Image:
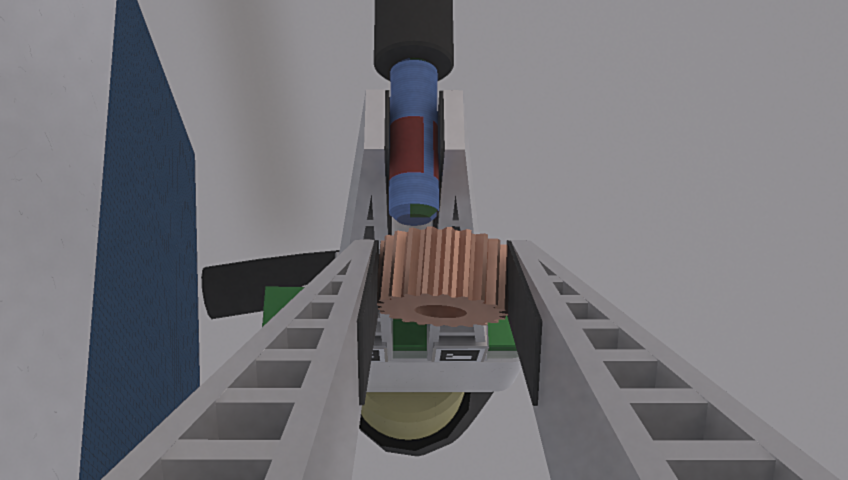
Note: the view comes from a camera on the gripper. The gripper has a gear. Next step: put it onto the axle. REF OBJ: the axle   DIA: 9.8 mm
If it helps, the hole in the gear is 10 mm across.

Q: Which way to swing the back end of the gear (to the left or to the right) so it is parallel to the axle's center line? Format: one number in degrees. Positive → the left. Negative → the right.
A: -4.5
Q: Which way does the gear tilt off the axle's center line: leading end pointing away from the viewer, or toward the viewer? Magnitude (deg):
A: Away, 0.8°
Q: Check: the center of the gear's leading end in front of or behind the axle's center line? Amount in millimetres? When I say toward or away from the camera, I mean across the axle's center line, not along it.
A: Behind, 3.4 mm
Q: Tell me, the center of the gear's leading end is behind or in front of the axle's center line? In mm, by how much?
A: Behind, 3.4 mm
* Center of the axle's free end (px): (414, 219)
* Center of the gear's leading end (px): (444, 249)
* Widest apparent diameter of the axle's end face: 35 px
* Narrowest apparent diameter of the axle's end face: 12 px
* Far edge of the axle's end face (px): (414, 225)
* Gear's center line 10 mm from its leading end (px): (441, 298)
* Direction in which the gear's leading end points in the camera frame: [0.07, -0.94, 0.33]
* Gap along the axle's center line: 5.0 mm
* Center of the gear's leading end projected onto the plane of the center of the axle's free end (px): (444, 225)
